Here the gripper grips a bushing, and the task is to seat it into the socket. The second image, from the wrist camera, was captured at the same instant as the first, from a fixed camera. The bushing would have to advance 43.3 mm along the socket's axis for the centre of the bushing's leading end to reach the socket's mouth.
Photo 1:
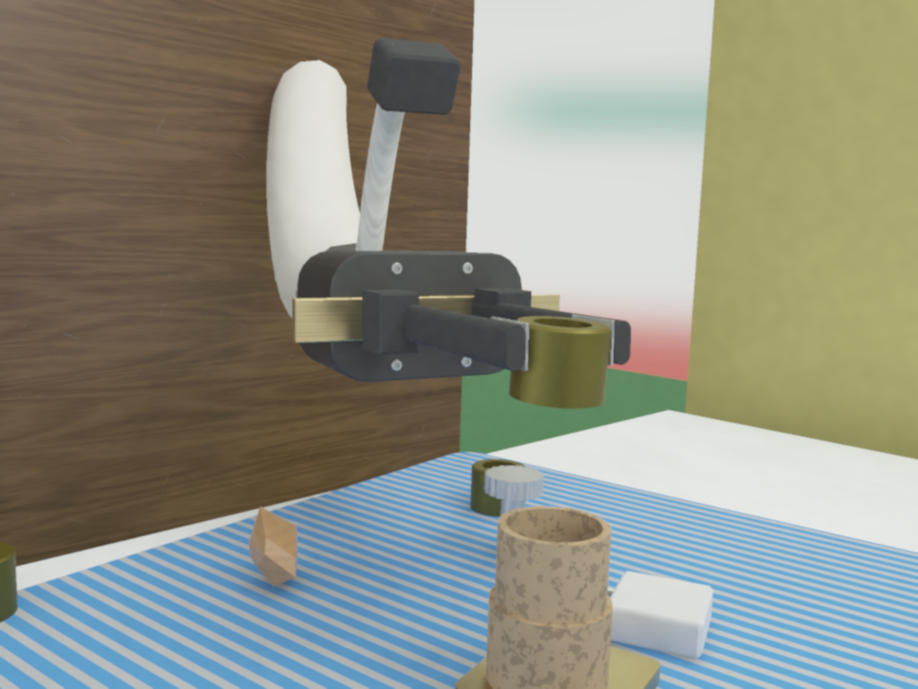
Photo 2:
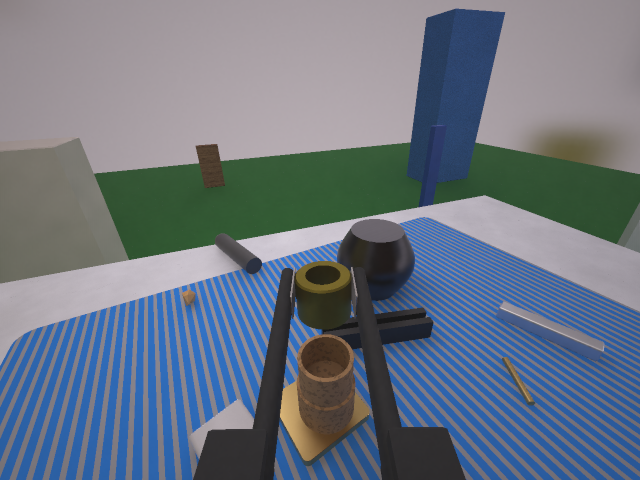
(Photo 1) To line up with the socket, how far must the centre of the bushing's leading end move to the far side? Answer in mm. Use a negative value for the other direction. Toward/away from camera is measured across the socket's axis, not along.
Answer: -2.6
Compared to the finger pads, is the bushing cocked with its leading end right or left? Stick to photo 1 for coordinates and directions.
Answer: left
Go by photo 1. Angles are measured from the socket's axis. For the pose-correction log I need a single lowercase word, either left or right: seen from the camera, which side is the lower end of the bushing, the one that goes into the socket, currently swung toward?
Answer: left
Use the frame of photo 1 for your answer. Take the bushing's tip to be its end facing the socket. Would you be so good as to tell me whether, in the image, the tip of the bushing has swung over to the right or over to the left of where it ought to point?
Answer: It has swung 2° over to the left.
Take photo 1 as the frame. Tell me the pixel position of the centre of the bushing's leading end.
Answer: (556, 396)
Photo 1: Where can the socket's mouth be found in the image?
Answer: (554, 524)
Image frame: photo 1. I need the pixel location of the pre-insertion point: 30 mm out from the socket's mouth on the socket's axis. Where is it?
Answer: (558, 438)
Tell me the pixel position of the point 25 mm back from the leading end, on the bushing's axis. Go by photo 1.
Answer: (562, 323)
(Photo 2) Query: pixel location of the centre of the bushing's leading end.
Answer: (324, 310)
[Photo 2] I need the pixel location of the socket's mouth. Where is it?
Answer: (325, 356)
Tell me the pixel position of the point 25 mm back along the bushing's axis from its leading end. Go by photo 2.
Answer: (322, 274)
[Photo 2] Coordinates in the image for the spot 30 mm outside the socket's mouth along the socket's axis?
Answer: (324, 323)
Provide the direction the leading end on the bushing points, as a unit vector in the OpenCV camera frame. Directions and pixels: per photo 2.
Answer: [0.04, 0.90, 0.44]
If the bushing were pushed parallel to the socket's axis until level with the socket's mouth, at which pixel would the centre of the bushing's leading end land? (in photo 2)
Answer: (325, 359)
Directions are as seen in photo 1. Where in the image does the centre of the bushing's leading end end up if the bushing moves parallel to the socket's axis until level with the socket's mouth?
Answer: (550, 521)
